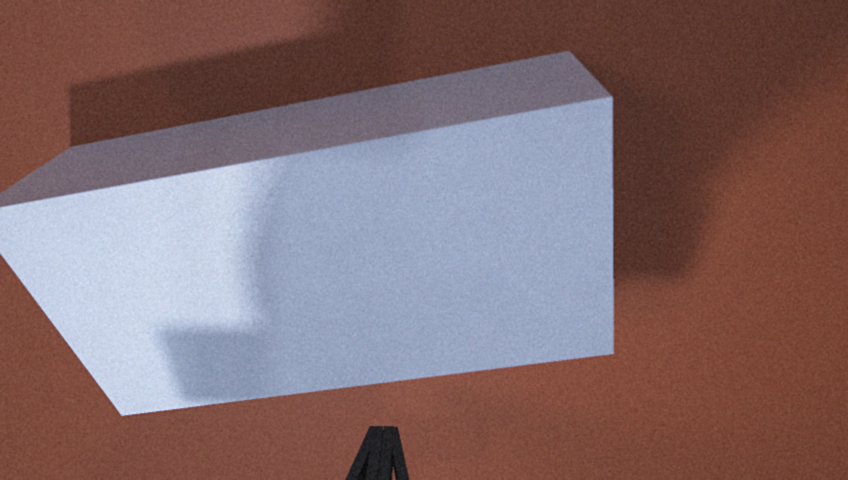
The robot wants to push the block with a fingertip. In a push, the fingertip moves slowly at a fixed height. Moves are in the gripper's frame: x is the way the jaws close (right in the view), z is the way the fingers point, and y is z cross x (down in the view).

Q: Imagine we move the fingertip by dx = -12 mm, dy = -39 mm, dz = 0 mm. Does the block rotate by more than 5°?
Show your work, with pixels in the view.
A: The push goes from (384, 432) to (310, 291).
In the view, it goes mostly up.
The center of mass is at (330, 245). Projected to the push's height, it's at (325, 261).
The push's line passes left of the center of mass.
Pushing up, left of the center of mass, turns it clockwise.
Answer: Yes
